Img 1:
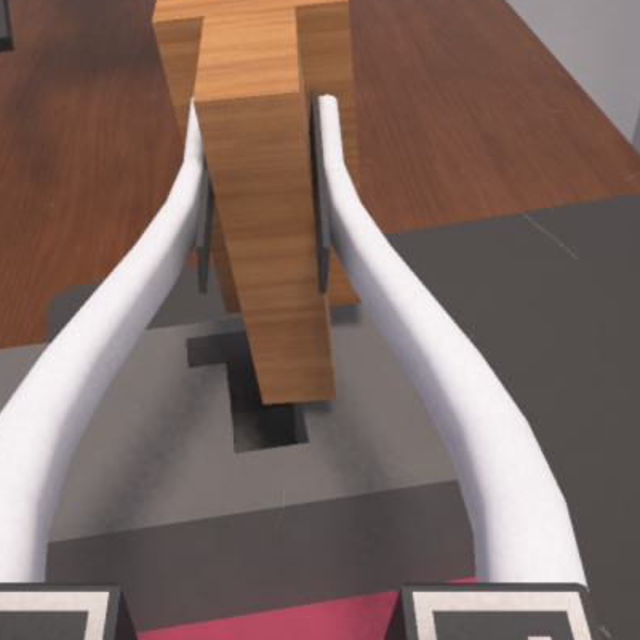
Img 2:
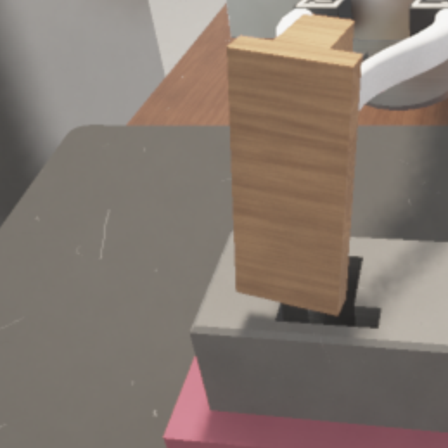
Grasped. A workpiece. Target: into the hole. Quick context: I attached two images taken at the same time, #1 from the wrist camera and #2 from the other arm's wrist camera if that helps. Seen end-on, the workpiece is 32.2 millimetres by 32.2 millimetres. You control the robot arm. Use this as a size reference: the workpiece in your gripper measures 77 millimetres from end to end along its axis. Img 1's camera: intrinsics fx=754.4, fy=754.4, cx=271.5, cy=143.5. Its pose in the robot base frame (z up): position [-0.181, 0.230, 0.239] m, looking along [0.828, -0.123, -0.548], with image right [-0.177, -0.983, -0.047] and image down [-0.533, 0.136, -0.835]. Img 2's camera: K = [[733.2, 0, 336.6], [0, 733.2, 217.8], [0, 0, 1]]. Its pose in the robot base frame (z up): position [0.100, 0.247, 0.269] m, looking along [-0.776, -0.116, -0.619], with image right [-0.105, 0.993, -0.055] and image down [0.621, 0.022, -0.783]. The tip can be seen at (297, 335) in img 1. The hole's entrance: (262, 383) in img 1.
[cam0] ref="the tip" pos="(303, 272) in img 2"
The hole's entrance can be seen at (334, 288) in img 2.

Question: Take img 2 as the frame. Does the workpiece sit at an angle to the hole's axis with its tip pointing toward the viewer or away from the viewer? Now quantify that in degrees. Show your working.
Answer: If it were straight, the workpiece would be seen about 48° from end-on
It's seen about 52° from end-on
Its upper end leans 52 - 48 = 4° away from the viewer, so its tip points toward the viewer
Final answer: 4° toward
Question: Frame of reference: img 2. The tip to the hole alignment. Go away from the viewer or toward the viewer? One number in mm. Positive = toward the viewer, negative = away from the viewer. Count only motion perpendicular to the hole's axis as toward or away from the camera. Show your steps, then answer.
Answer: Img 2: tip at (303, 272), hole at (334, 288)
Img 1: tip at (297, 335), hole at (262, 383)
Let g be the gap along the axis, d the offset away from img 2's camera, and s the offset to the right in img 2
s ≈ -9.3 mm
In img 2 it looks 5.7 mm out along the axis: 0.72 g + 0.69 d + 0.02 s = 5.7
In img 1 it looks 9.4 mm out along the axis: 0.63 g - 0.74 d - 0.22 s = 9.4
Solving: g = 9.7 mm, d = -1.6 mm
Final answer: -1.6
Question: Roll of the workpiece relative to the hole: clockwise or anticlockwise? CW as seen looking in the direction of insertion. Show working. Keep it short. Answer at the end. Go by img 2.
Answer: Across its tip, its midline runs from (255, 262) to (352, 283)
Matched to the hole, that would run from (253, 266) to (353, 279)
So it's rolled about 8° clockwise
Final answer: clockwise
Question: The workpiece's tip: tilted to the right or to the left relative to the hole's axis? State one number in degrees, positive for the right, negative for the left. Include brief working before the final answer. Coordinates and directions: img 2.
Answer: Tip at (303, 272)
50 mm back along its center line: (307, 129)
If it were straight, that would be at (288, 137)
The difference has a component of 19.8 px to the right
At about 3.64 px/mm, that's 19.8 / 3.64 = 5.4 mm
Its upper end leans asin(5.4 / 50) = 6° that way, so its tip points to the left
Final answer: -6
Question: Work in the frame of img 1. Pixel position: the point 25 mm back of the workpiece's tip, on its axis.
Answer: (285, 259)
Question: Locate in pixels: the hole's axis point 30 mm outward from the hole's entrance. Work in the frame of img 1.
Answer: (254, 284)
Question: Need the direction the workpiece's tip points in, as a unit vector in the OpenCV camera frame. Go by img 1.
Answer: [0.12, 0.76, 0.63]
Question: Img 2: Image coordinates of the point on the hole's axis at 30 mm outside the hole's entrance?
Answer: (328, 215)
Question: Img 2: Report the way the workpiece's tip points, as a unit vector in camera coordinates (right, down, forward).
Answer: [-0.05, 0.83, 0.55]
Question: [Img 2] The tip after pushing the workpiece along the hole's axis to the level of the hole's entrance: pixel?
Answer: (305, 294)
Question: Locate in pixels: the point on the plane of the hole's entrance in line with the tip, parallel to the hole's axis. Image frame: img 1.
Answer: (298, 365)
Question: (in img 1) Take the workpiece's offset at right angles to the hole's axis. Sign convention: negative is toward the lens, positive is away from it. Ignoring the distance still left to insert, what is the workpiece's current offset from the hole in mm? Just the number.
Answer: 4.6
